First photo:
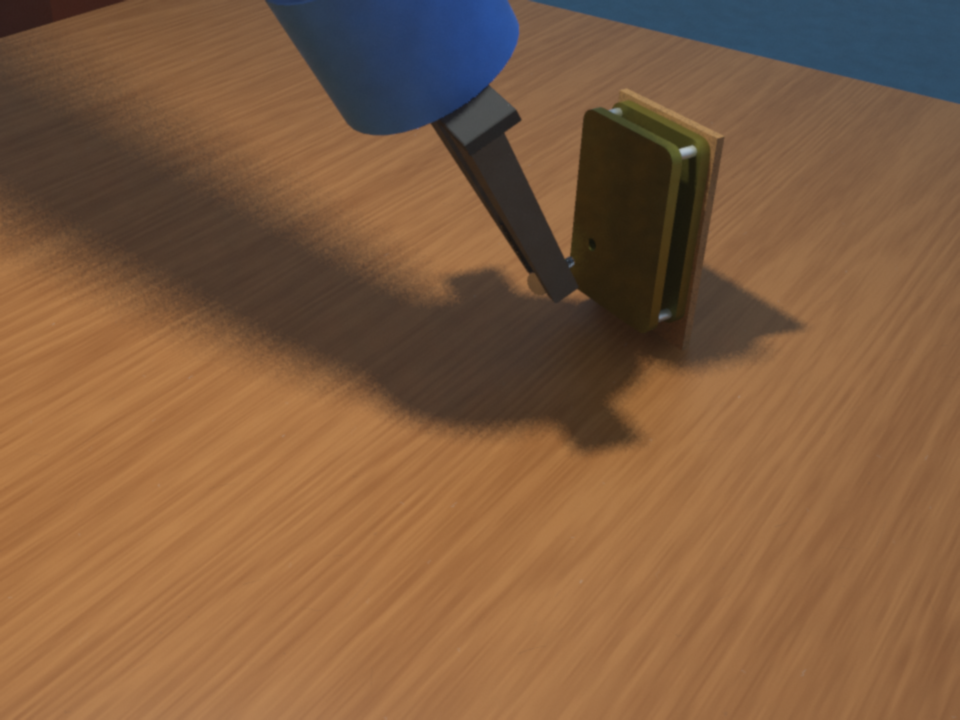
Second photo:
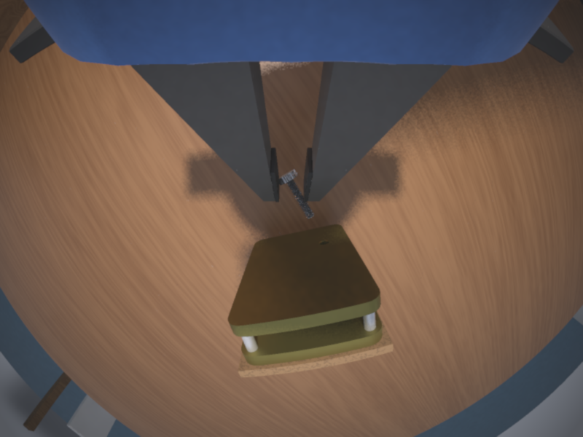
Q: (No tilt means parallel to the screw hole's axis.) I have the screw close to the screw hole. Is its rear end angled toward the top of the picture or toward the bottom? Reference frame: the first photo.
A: Bottom
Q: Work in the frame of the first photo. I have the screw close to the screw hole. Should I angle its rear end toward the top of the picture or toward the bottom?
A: Top
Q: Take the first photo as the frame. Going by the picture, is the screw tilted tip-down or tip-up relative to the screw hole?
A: tip-up
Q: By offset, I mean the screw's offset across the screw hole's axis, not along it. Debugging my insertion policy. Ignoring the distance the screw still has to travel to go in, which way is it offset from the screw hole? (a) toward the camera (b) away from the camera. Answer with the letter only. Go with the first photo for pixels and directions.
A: a
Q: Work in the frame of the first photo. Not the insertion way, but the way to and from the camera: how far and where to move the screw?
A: 2.5 mm farther from the camera
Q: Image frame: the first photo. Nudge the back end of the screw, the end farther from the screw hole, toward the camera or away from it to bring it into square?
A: Away from it
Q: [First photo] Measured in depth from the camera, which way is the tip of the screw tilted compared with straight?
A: Away from the camera
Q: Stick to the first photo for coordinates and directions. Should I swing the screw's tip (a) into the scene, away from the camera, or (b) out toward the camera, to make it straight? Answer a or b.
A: b
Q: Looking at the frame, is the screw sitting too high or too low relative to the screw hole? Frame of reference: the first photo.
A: Too low
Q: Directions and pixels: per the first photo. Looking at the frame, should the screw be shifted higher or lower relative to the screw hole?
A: Higher
